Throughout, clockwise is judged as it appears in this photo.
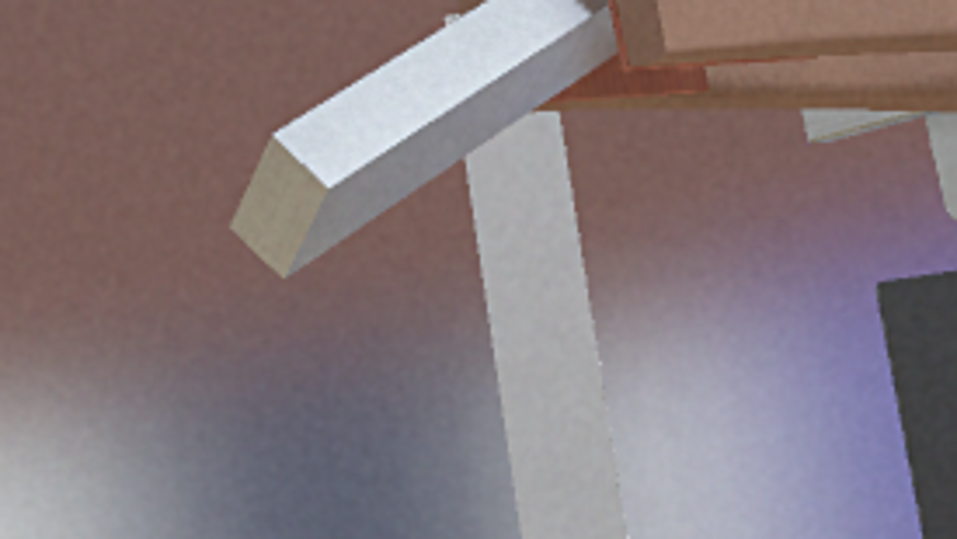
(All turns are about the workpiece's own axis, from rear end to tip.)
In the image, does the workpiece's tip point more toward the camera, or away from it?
Toward

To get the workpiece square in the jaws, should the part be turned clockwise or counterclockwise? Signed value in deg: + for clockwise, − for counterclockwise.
31

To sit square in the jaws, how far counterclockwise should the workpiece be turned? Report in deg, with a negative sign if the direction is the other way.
-31
